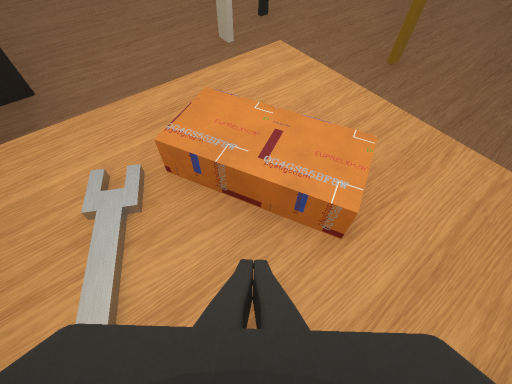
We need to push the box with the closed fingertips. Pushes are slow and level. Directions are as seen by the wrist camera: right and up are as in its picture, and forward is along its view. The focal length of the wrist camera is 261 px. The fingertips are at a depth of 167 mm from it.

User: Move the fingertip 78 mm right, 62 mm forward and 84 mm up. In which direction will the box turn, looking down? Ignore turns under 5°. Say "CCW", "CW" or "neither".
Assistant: CCW
